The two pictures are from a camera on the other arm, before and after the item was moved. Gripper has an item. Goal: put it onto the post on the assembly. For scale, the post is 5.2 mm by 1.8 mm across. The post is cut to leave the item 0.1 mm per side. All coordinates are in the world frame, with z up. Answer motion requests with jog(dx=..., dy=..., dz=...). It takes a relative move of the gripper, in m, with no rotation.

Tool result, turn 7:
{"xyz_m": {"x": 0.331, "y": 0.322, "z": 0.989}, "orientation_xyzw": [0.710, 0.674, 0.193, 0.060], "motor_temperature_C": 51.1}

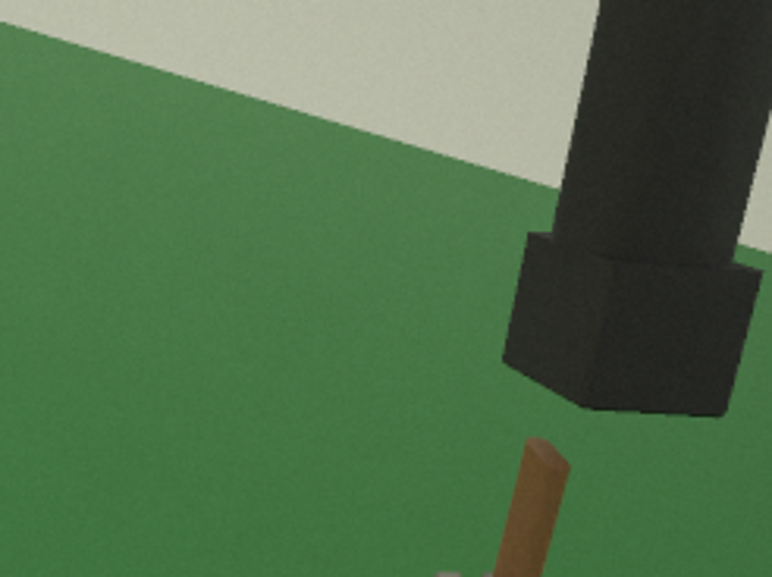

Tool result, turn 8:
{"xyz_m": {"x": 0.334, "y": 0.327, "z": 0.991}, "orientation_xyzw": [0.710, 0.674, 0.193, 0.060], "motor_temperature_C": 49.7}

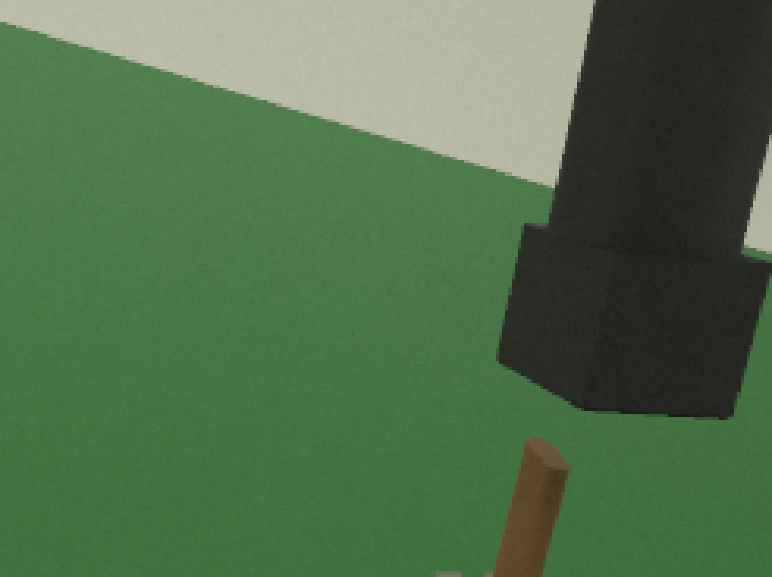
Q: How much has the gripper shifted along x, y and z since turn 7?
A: {"x": 0.003, "y": 0.005, "z": 0.002}
